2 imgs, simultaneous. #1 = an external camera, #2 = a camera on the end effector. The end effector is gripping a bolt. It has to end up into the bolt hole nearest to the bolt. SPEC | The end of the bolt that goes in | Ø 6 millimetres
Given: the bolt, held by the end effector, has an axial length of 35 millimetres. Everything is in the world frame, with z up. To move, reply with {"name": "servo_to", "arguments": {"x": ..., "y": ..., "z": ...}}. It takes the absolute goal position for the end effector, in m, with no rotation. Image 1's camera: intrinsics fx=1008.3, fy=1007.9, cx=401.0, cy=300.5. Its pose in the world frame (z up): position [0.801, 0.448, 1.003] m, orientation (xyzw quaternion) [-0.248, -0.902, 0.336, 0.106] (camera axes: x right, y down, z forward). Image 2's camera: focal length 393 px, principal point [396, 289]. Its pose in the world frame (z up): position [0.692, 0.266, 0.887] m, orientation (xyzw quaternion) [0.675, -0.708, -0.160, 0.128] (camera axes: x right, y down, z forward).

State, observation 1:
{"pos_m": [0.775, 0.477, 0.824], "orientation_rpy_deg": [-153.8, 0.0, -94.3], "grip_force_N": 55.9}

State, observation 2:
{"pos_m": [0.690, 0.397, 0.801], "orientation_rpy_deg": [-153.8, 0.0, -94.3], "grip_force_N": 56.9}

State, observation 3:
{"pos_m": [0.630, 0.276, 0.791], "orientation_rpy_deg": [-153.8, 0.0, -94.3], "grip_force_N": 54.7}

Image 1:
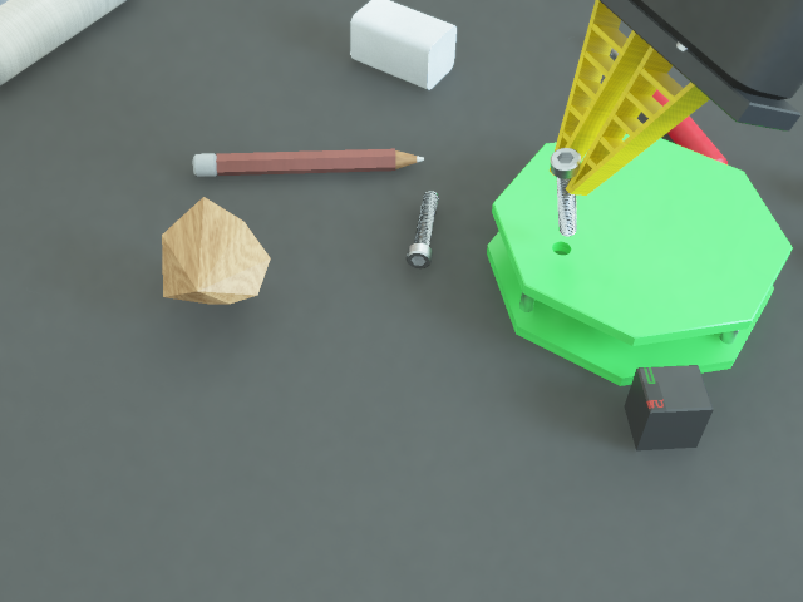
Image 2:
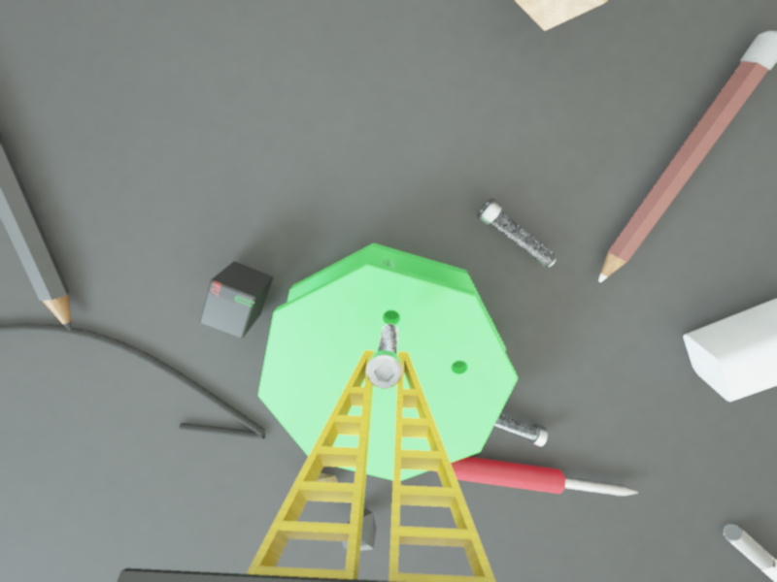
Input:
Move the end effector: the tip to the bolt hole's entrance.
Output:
{"name": "servo_to", "arguments": {"x": 0.631, "y": 0.276, "z": 0.783}}
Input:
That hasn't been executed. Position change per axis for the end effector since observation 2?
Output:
[-0.060, -0.121, -0.010]
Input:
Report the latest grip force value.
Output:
54.7 N
